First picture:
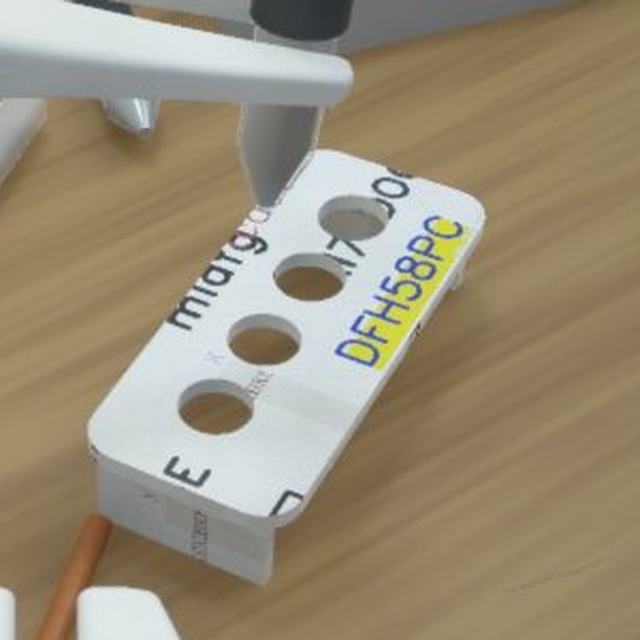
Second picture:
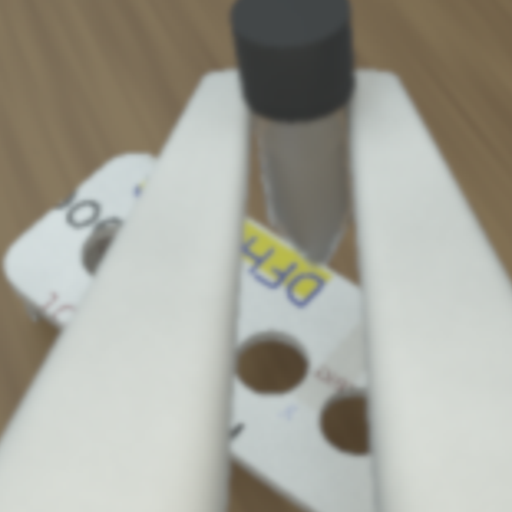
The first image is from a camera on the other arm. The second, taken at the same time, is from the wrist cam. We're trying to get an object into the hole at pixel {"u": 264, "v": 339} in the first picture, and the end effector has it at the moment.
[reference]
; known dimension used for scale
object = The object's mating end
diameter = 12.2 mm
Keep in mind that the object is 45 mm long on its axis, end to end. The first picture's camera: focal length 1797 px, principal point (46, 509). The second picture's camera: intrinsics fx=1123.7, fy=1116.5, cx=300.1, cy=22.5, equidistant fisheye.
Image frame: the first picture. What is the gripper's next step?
Swing the object's tail end 6 deg left and 8 deg closer to the camera, pivoting on its lower end. Shift the object 1 mm right and 7 mm farther from the camera. Then slide it straight in.
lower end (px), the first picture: (264, 208)
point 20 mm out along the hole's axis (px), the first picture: (269, 254)
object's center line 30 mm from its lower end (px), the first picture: (295, 36)
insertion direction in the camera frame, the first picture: [0.05, 0.65, 0.76]
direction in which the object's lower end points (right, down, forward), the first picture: [-0.07, 0.73, 0.68]
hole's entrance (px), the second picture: (271, 362)
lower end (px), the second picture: (317, 261)
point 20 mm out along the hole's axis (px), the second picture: (271, 301)
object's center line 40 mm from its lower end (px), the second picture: (293, 42)
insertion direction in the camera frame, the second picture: [-0.02, 0.73, 0.69]
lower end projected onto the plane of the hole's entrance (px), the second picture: (310, 378)
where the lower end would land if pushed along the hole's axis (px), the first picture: (254, 368)
